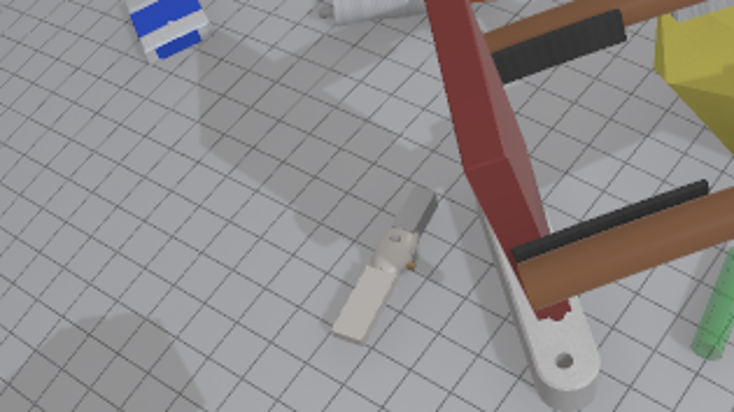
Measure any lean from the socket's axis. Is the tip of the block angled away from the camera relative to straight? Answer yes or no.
yes
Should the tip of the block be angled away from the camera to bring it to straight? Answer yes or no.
no
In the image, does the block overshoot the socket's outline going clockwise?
Yes.
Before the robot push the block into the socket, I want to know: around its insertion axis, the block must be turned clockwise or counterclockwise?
Counterclockwise
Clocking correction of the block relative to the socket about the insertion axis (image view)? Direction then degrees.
CCW 4.3 deg
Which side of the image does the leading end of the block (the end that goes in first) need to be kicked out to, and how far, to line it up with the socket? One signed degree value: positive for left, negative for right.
11.3°
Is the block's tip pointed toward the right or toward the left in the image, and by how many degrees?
Toward the right, 11.3°
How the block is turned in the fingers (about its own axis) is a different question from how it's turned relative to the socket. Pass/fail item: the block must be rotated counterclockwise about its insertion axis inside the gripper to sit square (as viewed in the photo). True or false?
True
